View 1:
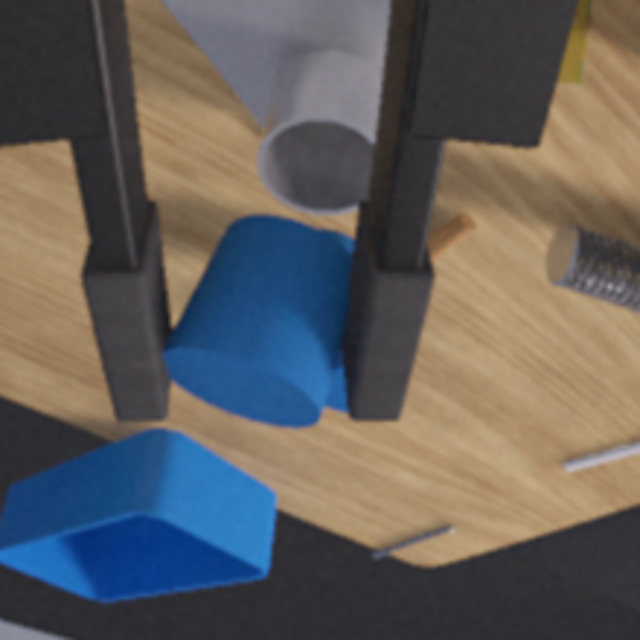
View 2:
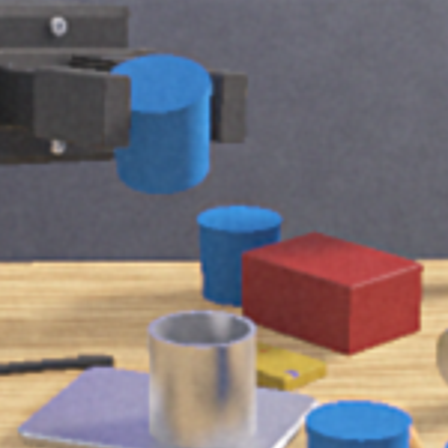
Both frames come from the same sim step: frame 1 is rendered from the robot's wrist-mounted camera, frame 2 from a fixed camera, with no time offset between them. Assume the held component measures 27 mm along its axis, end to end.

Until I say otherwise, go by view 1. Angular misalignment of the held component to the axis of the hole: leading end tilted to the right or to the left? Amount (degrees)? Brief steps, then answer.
Leading end at [291, 258]
20 mm back along its center line: [253, 353]
If it were straight, that would be at [279, 344]
The difference has a component of 26.0 px to the left
At about 6.01 px/mm, that's 26.0 / 6.01 = 4.3 mm
Its tail end leans asin(4.3 / 20) = 12° that way, so its leading end points to the right
Final answer: 12 degrees right
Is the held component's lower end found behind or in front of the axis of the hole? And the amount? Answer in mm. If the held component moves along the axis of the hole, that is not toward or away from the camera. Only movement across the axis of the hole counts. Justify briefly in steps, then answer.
View 1: leading end at [291, 258], hole at [322, 168]
View 2: leading end at [162, 168], hole at [202, 328]
Let g be the gap along the axis, d the offset away from view 1's camera, and s the offset to the right in view 1
s ≈ -4.2 mm
In view 1 it looks 17.0 mm out along the axis: 0.62 g + 0.79 d + 0.02 s = 17.0
In view 2 it looks 44.7 mm out along the axis: 0.94 g - 0.27 d + 0.2 s = 44.7
Solving: g = 44.6 mm, d = -13.4 mm
Final answer: 13.4 mm in front
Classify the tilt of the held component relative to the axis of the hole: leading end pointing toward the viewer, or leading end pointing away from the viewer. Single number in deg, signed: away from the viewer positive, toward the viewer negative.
-13
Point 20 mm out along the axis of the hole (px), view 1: [316, 223]
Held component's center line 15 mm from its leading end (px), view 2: [159, 122]
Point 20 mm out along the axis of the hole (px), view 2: [202, 261]
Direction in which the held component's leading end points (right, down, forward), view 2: [0.02, 0.70, 0.71]
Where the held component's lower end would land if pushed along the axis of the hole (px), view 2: [163, 319]
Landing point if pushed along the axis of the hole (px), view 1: [309, 121]
